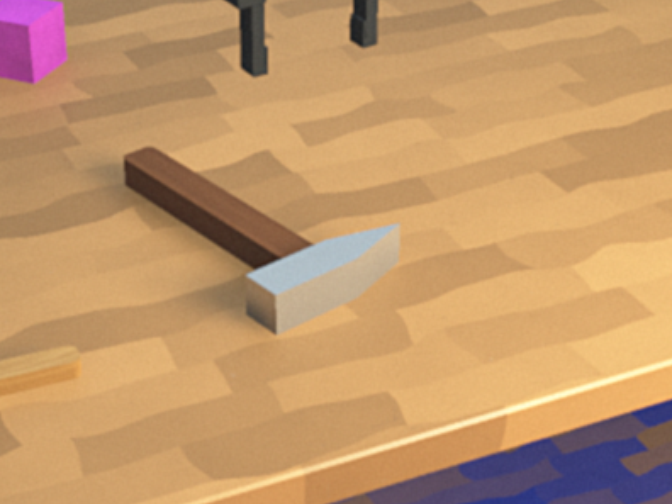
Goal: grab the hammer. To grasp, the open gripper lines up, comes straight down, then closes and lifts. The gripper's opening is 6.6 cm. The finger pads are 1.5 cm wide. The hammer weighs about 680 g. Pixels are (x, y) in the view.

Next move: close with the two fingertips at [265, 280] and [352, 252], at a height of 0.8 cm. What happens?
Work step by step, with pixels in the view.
Way in: clear.
The fingers overlap it by 1.4 cm from their tips.
Width at the pads: 2.6 cm
Once gripped, the pads press on it head-on.
Weight: about 680 g
Center of mass: [307, 272], 1.5 cm horizontally from the middle of where it's gripped
The pads can hold that.
Answer: It's held firmly, and lifts cleanly.
